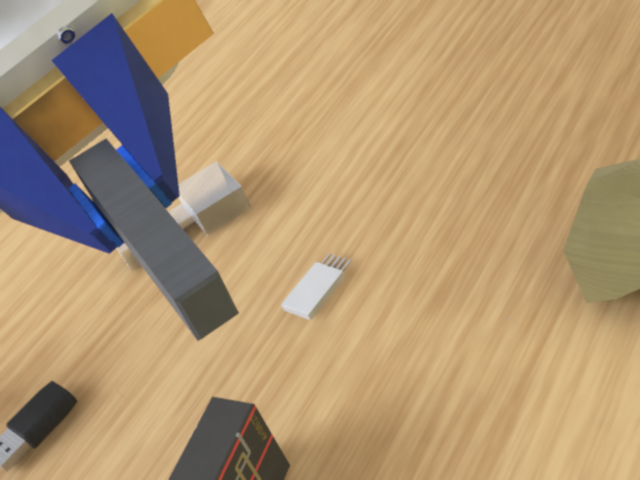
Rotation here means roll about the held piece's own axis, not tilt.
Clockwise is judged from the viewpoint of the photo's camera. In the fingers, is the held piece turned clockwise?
yes
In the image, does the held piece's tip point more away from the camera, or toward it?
toward
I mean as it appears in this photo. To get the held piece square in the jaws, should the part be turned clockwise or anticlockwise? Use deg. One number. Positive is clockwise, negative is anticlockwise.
-9
